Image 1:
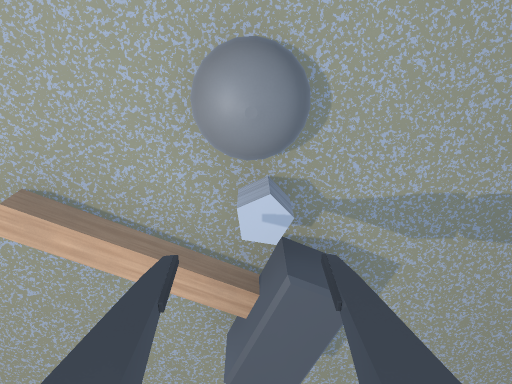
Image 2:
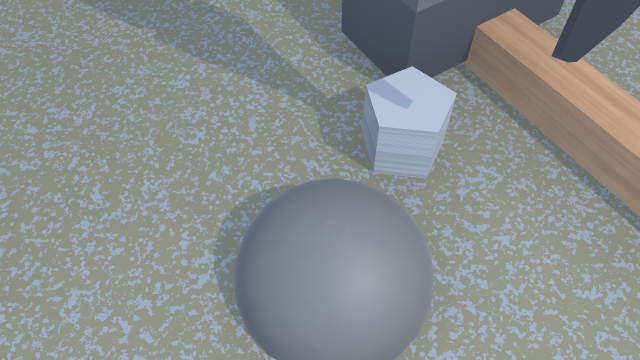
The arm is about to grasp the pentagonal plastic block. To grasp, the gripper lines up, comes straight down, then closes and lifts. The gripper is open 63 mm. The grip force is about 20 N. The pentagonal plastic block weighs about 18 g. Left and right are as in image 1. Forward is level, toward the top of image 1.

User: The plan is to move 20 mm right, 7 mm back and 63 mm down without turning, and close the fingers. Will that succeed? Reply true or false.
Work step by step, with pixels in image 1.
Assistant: Open fingertips: (230, 208) and (333, 208)
Their height above the table: 12 mm
Way in: clear.
The fingers overlap it by 15 mm from their tips.
Width at the pads: 31 mm
Once gripped, the pads press on it head-on.
Weight: about 18 g
Center of mass: (263, 210), 3 mm horizontally from the middle of where it's gripped
The pads can hold that.
Answer: true

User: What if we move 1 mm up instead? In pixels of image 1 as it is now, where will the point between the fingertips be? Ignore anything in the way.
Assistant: (250, 259)

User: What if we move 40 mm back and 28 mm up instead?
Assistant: (251, 377)
